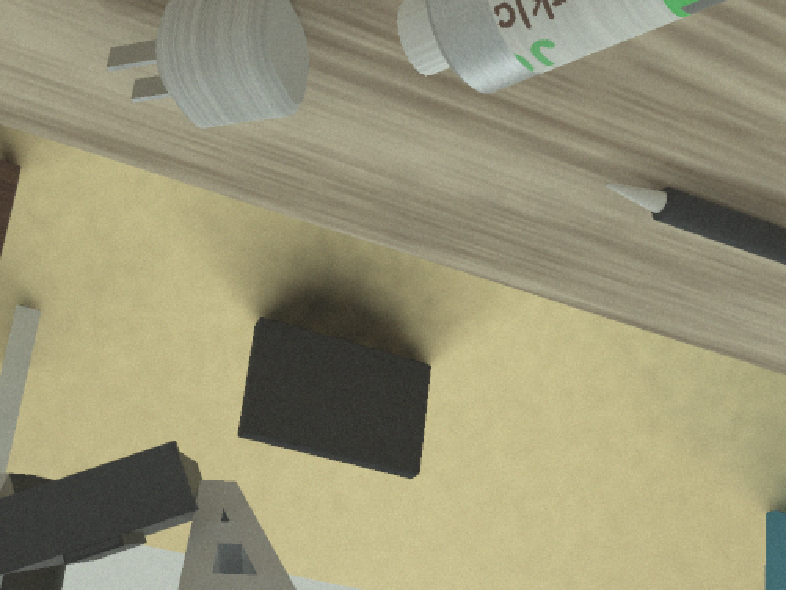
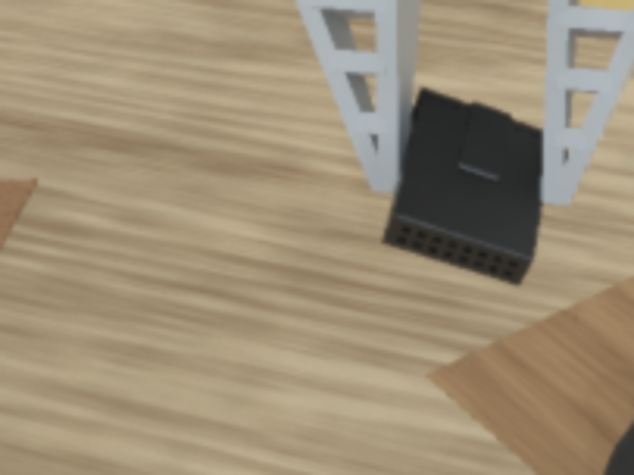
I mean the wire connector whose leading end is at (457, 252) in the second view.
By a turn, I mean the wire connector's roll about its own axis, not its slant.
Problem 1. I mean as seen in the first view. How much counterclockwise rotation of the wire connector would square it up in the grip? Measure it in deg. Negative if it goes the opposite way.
-20

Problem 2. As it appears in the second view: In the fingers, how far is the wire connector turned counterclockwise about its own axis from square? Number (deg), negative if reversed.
-20

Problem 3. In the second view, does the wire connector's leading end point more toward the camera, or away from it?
Toward

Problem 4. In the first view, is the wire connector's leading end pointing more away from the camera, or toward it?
Away

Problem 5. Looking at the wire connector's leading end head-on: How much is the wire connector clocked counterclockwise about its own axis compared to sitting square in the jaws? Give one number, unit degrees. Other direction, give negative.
-20
